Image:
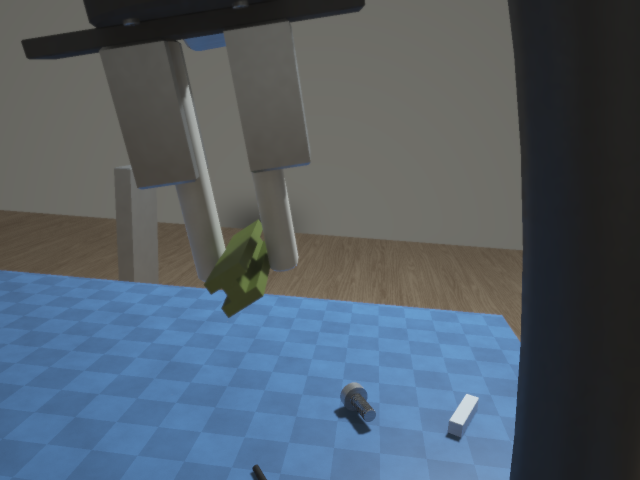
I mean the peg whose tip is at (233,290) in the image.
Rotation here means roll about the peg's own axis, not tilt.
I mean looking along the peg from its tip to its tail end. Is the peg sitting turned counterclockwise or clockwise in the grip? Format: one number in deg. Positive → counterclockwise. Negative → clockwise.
+24
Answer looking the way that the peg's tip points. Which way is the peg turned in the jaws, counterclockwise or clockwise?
Clockwise
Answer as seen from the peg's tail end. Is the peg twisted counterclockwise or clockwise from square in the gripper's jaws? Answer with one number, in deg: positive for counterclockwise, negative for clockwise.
-24
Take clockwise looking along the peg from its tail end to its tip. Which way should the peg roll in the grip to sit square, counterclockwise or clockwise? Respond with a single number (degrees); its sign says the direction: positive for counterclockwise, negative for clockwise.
+24
